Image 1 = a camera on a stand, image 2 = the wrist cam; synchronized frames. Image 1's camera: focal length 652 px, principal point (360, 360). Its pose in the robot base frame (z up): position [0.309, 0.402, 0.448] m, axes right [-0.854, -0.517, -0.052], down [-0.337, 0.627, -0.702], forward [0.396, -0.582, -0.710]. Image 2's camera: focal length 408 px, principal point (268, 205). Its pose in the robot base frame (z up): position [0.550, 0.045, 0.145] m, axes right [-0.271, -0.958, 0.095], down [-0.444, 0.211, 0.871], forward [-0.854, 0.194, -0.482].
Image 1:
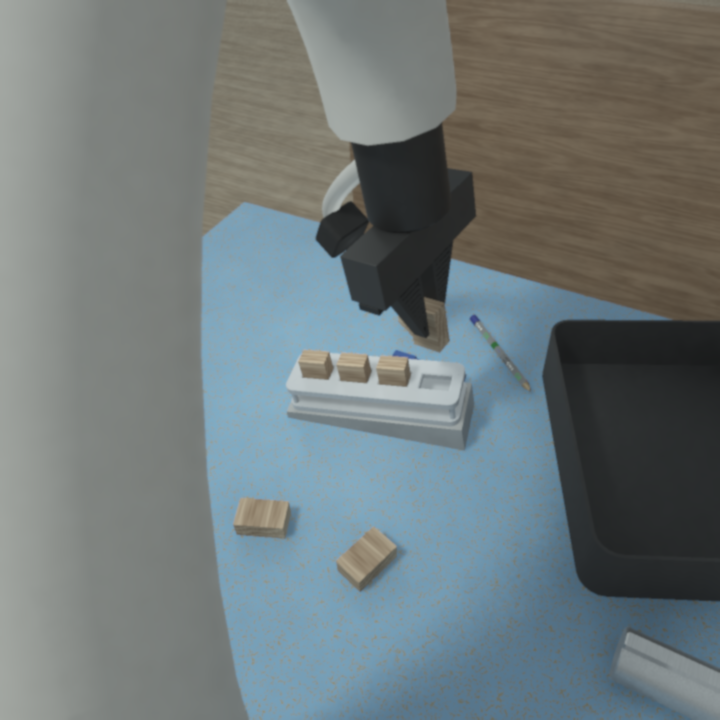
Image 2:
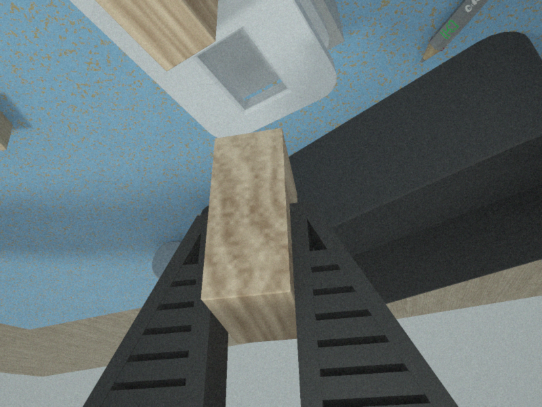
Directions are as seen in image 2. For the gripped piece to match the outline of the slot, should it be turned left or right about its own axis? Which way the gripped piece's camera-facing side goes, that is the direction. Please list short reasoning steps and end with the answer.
Across its tip, its midline runs from (229, 171) to (290, 163)
Matched to the slot, that would run from (233, 178) to (286, 155)
So it's rolled about 21° right
Answer: left
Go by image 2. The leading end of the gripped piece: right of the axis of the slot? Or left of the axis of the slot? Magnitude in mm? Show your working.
Tip at (259, 167), slot at (244, 75)
Gap along the axis ≈ 39.0 mm
Pushed straight in, it lands at (256, 67)
Its miss has a component of 12.3 px right
Scale that way ≈ 3.31 px/mm
Offset = 12.3 / 3.31 = 3.7 mm
Answer: right, 3.7 mm
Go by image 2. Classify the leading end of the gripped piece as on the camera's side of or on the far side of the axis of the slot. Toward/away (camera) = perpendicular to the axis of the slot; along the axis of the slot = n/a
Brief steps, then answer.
Image 2: tip at (259, 167), slot at (244, 75)
Image 1: tip at (432, 342), slot at (435, 381)
Let g be the gap along the axis, d the offset away from image 2's camera, and s the offset to the right in image 2
s ≈ 3.7 mm
In image 2 it looks 21.4 mm out along the axis: 0.61 g + 0.79 d - 0.02 s = 21.4
In image 1 it looks 30.6 mm out along the axis: 0.7 g - 0.54 d + 0.47 s = 30.6
Solving: g = 39.0 mm, d = -2.9 mm
Answer: camera's side
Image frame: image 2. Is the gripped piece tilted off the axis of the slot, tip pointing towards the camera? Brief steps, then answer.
If it were straight, the gripped piece would be seen about 50° from end-on
It's seen about 48° from end-on
Its back end leans 50 - 48 = 2° towards the camera, so its tip points away from the camera
Answer: no
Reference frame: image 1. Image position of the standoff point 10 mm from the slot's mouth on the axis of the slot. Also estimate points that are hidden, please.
(434, 373)
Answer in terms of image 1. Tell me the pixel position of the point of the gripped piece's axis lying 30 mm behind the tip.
(427, 313)
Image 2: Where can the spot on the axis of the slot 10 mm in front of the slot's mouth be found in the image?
(244, 97)
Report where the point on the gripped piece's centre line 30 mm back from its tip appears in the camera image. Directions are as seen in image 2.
(259, 279)
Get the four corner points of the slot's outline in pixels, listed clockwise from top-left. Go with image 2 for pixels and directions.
(196, 58), (243, 30), (287, 90), (245, 112)
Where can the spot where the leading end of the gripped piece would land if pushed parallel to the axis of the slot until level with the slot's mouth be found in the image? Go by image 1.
(436, 377)
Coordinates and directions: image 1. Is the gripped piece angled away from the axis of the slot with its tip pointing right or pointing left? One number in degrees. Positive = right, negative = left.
2
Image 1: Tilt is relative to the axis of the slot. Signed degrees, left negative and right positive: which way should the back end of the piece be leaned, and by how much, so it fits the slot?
+2°
